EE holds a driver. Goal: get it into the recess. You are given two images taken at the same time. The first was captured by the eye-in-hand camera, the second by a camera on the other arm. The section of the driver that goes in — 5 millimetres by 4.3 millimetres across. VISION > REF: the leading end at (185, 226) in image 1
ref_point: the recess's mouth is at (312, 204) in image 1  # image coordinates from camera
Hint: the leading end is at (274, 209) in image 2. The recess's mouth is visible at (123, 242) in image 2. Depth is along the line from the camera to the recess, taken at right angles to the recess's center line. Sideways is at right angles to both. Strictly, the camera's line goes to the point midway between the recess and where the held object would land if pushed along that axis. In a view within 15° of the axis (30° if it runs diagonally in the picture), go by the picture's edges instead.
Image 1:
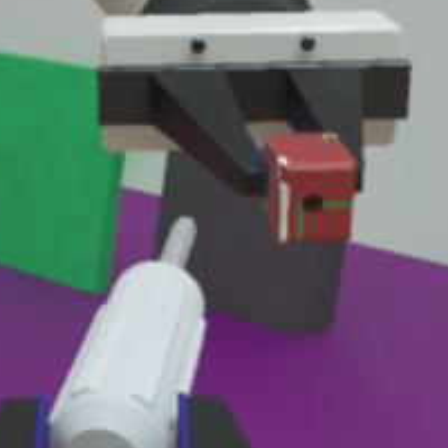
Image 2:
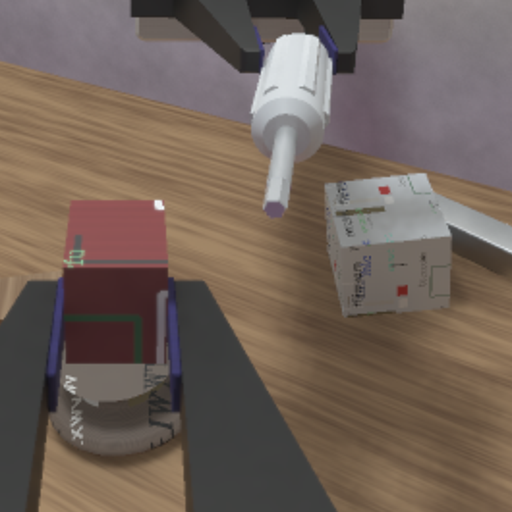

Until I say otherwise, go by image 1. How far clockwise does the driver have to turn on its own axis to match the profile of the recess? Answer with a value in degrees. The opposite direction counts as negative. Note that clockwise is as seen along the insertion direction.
18
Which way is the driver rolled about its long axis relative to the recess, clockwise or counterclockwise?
Counterclockwise
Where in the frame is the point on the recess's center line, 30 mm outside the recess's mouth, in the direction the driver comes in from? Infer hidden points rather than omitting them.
(340, 254)
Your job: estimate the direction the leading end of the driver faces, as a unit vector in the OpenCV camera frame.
[0.19, -0.34, 0.92]
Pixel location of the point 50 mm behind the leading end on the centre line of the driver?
(149, 328)
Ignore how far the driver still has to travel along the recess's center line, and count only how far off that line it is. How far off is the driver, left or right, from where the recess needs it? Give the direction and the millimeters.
28 mm left
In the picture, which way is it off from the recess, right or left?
left
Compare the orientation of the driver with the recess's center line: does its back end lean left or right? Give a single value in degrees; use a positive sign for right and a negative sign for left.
-11
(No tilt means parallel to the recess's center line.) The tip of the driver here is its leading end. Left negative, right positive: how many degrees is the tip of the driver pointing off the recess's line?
11°
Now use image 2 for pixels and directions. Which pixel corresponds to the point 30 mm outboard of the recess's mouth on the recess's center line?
(124, 171)
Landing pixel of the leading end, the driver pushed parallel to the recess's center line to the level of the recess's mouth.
(283, 241)
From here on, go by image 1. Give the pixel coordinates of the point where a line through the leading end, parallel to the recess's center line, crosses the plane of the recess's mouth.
(180, 206)
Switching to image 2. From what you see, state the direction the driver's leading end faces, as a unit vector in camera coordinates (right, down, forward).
[-0.21, 0.38, -0.90]
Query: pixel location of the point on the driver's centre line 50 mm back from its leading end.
(289, 115)
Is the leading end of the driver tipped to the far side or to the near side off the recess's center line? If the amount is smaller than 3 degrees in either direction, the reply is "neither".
neither
